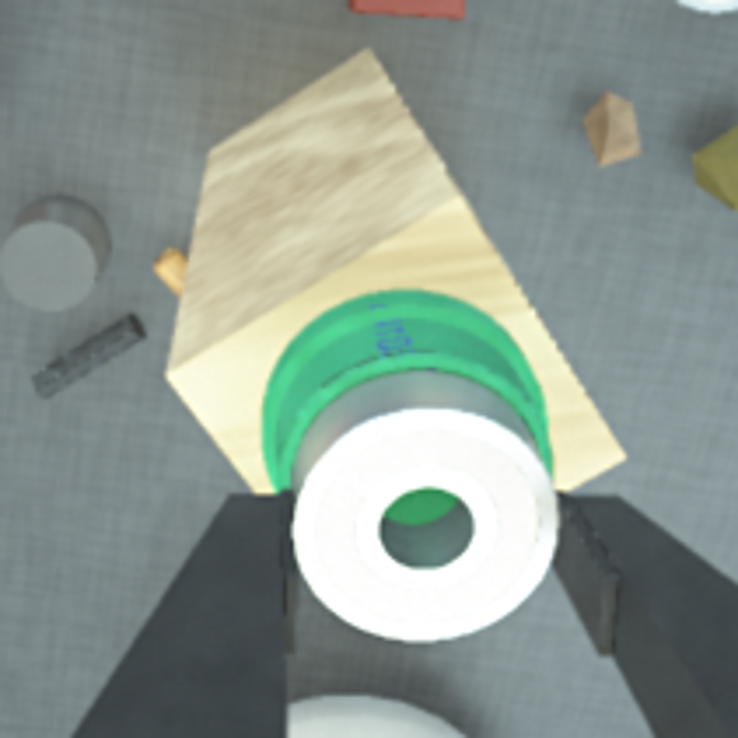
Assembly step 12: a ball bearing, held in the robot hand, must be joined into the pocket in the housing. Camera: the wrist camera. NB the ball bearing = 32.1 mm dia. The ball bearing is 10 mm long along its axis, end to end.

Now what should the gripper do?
It's lined up and straight, so slide it straight in.
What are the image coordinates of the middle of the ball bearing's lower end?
(415, 483)
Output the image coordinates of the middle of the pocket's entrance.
(415, 481)
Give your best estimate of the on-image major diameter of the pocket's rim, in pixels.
252
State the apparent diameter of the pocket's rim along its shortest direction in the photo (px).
218
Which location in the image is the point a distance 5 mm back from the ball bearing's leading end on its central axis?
(421, 506)
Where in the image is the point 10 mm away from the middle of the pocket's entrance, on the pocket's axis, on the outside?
(427, 528)
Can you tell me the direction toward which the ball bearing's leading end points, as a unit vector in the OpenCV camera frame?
[-0.01, -0.28, 0.96]
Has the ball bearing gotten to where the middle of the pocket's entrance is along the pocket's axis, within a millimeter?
Yes
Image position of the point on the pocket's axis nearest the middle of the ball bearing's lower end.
(415, 482)
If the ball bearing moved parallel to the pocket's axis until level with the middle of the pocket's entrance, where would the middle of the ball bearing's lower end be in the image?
(415, 482)
